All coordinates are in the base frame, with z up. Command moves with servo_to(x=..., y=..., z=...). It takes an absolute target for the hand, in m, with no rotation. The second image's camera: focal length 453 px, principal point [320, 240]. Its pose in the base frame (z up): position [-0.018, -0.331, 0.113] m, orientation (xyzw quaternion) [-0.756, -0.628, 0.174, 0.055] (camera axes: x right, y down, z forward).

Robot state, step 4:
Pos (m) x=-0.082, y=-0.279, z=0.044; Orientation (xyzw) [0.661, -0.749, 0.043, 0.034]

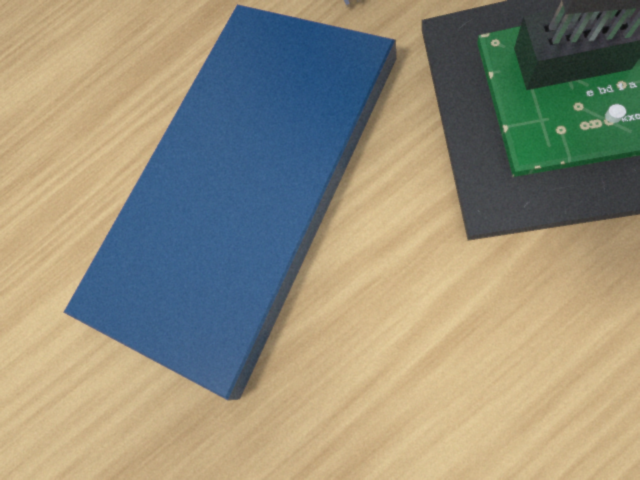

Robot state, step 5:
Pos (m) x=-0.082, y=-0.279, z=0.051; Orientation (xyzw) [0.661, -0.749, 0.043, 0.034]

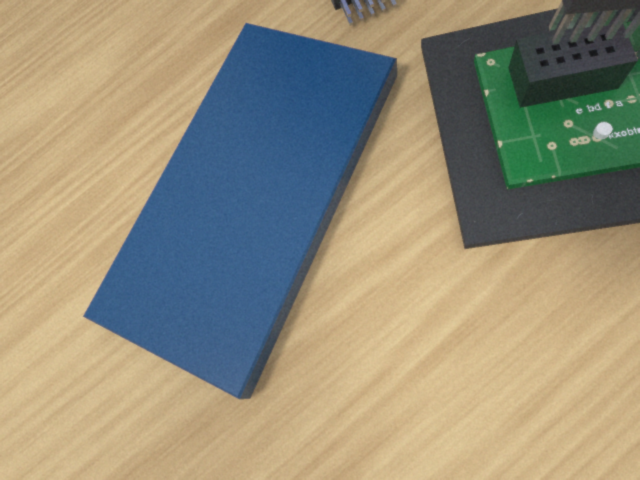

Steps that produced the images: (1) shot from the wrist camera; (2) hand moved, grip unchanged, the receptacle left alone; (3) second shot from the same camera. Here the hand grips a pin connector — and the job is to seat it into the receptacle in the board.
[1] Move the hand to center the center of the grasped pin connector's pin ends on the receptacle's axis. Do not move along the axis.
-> servo_to(x=-0.085, y=-0.278, z=0.051)
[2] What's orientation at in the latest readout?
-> [0.661, -0.749, 0.043, 0.034]
